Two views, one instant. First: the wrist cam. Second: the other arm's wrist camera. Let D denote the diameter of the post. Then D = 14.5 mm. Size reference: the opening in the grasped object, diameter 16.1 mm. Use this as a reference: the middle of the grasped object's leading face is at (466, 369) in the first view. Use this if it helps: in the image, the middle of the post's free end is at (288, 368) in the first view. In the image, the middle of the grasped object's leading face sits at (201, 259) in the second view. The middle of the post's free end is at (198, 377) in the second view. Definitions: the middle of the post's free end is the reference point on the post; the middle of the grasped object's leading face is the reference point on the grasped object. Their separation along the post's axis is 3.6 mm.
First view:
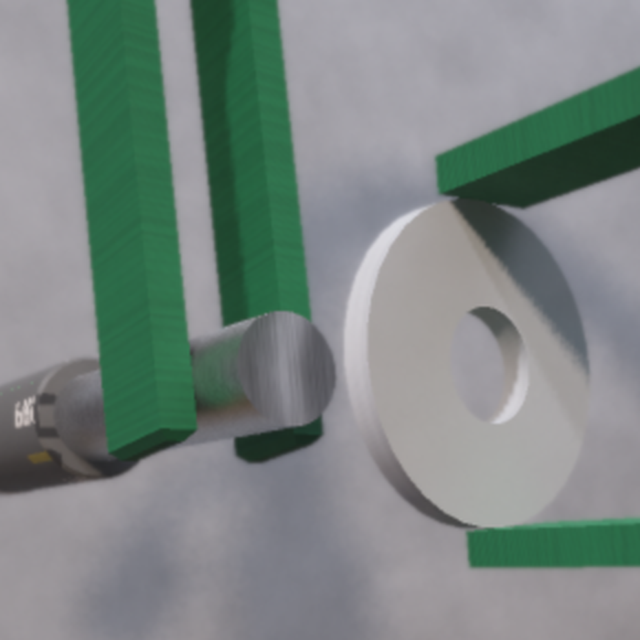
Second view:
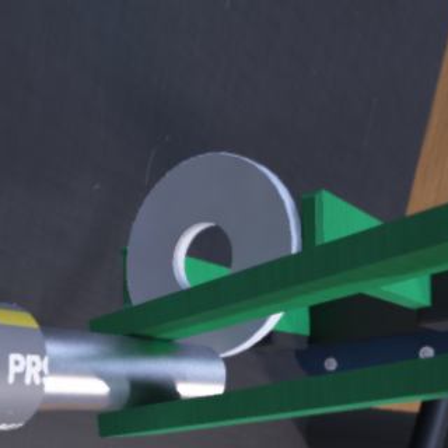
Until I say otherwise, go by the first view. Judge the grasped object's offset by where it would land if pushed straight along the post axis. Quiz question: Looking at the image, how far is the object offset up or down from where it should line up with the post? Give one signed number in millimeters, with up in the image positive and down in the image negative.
-5 mm
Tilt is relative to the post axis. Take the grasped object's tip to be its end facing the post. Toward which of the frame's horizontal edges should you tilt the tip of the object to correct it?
Toward the bottom edge
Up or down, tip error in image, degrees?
Up 1.7°
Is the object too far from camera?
Yes
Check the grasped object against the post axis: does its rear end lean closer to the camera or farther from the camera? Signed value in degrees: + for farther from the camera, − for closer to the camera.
3.7
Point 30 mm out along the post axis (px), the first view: (444, 328)
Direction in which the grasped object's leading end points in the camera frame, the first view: [-0.73, 0.01, 0.68]
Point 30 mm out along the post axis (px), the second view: (260, 380)
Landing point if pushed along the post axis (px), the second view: (193, 256)
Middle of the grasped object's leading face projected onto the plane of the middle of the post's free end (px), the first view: (449, 373)
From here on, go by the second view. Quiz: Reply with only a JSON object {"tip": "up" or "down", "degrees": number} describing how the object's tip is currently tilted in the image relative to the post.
{"tip": "down", "degrees": 3.6}
